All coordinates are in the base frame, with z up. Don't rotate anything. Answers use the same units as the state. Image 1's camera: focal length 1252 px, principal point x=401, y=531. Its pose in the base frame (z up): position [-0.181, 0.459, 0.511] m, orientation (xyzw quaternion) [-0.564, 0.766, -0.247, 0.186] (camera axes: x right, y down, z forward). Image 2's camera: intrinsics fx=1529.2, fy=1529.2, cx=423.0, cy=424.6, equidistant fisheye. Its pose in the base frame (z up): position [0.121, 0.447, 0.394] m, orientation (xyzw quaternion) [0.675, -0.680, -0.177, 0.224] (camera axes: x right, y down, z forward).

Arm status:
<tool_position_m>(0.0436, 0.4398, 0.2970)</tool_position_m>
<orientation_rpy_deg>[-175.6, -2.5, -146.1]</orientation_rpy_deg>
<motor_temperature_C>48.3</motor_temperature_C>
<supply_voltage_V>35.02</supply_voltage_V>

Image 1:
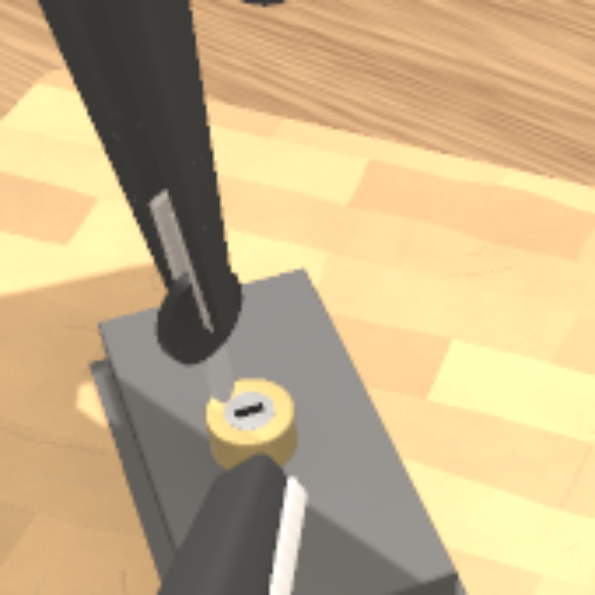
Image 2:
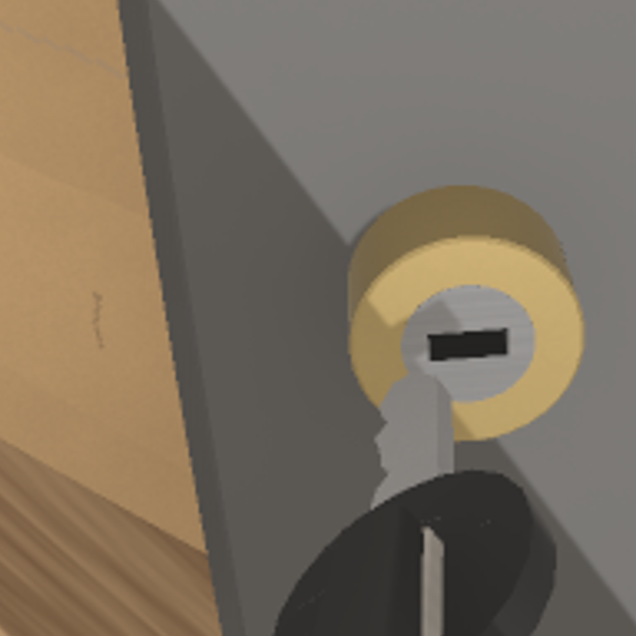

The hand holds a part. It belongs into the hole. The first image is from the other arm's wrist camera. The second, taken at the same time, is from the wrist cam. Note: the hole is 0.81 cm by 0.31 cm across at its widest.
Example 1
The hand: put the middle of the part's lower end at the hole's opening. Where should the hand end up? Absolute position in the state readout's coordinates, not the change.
(0.0441, 0.4335, 0.2899)
